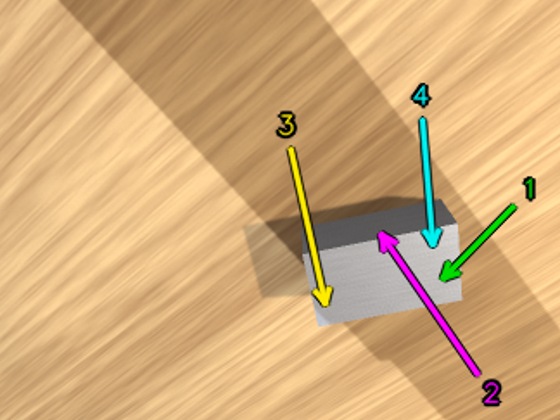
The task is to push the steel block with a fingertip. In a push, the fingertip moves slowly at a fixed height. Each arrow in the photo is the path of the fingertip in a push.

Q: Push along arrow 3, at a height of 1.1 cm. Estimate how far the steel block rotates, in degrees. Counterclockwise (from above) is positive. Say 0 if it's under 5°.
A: 51
